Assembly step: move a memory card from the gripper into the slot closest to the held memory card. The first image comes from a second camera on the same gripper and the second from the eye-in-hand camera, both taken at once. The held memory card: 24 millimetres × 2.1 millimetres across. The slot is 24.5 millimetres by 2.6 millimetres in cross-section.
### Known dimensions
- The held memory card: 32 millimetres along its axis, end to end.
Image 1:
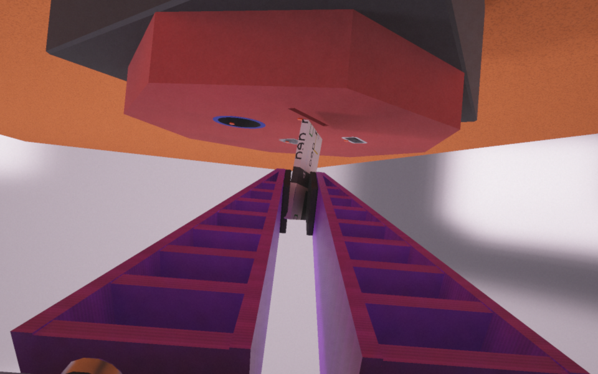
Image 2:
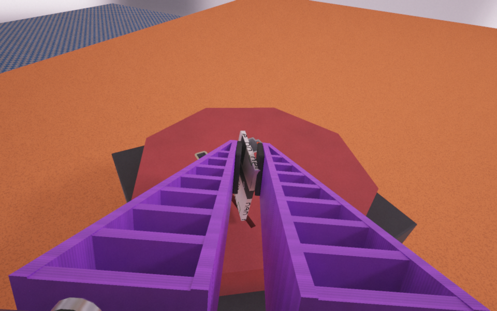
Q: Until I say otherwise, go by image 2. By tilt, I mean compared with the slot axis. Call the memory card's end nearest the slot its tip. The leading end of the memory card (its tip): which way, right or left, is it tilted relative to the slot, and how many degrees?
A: Left, 6°

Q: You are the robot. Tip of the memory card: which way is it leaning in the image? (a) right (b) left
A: b

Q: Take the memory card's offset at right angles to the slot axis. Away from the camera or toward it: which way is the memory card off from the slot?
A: away

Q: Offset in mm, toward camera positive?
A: -2.1 mm

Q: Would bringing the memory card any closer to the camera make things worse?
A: No

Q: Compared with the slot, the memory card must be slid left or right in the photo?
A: Right

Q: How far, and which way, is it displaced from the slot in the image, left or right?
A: 1.5 mm left

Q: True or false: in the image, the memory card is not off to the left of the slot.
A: False

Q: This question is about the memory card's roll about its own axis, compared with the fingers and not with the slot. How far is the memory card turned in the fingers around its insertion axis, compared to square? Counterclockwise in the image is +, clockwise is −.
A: 17°

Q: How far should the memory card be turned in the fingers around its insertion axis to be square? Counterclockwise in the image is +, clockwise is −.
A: -17°

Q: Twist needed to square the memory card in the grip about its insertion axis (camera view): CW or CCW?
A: CW

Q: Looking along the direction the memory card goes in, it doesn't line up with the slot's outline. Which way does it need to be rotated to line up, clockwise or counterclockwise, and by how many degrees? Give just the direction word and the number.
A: counterclockwise 17

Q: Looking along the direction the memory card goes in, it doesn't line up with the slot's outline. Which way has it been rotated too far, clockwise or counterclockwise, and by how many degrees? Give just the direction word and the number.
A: clockwise 17

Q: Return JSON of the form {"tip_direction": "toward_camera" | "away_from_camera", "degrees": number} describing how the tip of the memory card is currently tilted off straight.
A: {"tip_direction": "away_from_camera", "degrees": 2}

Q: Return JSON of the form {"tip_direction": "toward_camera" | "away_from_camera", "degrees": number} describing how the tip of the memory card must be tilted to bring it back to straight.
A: {"tip_direction": "toward_camera", "degrees": 2}

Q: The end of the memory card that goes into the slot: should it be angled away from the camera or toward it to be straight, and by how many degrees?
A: Toward the camera, 2°
